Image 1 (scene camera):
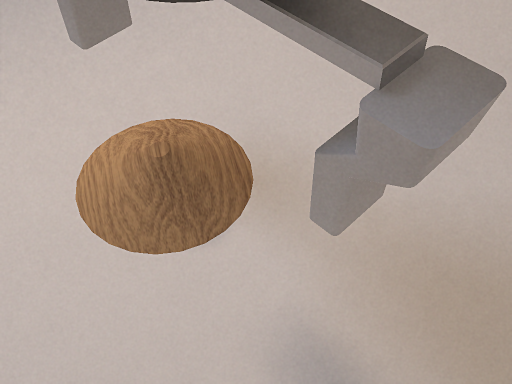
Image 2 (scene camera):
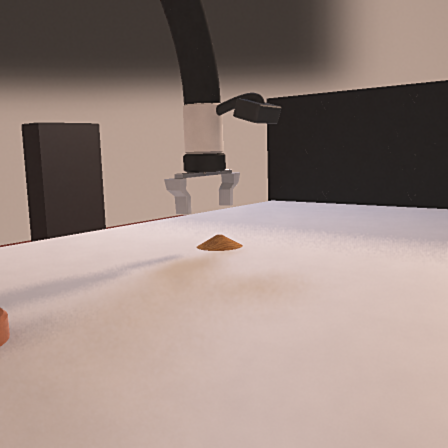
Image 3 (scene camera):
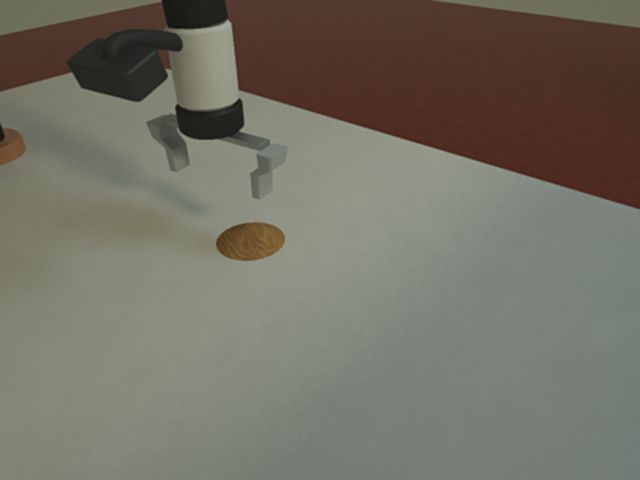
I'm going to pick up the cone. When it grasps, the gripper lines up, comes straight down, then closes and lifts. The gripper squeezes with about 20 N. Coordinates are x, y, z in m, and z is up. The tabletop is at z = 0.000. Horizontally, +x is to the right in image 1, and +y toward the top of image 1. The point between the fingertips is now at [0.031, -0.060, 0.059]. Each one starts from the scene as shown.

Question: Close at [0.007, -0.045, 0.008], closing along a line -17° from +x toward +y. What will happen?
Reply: It slips out of the fingers as they lift.

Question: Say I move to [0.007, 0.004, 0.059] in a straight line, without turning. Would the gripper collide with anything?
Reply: No
